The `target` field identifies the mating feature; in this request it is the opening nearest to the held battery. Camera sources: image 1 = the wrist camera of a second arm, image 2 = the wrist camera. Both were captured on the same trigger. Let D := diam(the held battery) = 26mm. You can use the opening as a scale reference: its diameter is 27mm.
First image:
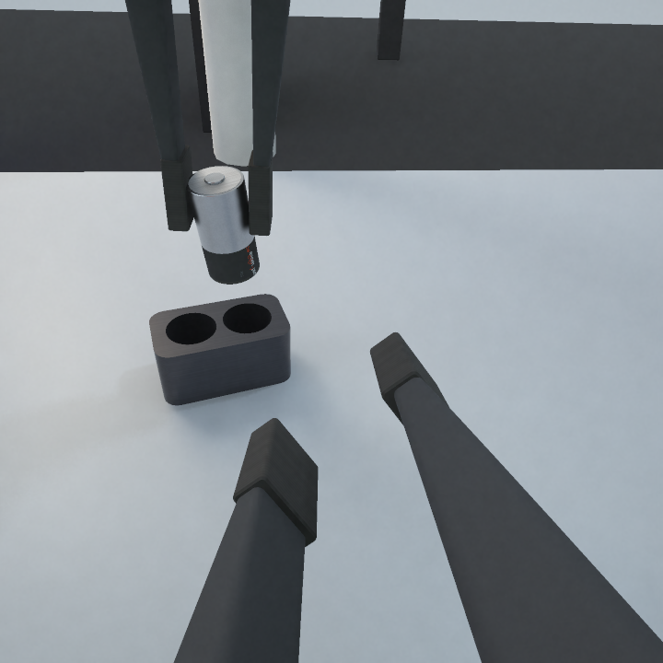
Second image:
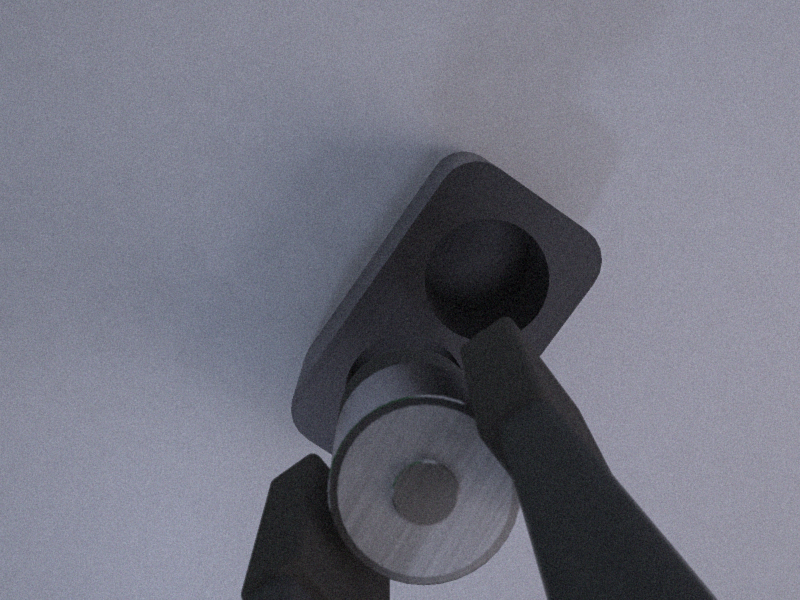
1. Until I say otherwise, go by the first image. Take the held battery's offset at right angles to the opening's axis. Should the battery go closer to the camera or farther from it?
Farther
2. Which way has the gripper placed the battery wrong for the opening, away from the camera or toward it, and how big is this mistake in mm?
Toward the camera, 5 mm.
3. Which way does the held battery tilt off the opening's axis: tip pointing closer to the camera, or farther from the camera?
farther
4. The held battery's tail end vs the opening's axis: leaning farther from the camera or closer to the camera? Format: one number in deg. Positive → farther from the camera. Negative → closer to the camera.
-4
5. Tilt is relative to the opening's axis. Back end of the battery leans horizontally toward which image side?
Left
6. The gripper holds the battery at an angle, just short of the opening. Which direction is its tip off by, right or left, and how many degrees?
Right, 6 degrees
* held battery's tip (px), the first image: (234, 268)
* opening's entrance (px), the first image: (247, 317)
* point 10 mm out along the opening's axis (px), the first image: (246, 303)
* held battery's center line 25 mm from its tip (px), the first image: (225, 227)
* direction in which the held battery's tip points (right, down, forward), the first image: [0.05, 0.70, 0.71]
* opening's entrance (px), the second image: (405, 393)
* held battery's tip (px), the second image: (409, 417)
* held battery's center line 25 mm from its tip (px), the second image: (416, 448)
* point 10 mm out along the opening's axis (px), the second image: (406, 407)
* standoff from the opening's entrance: 37 mm
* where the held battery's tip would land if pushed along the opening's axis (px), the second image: (405, 364)
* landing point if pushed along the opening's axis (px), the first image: (239, 323)
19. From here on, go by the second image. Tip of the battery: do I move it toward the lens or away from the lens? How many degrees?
Toward the lens, 7°
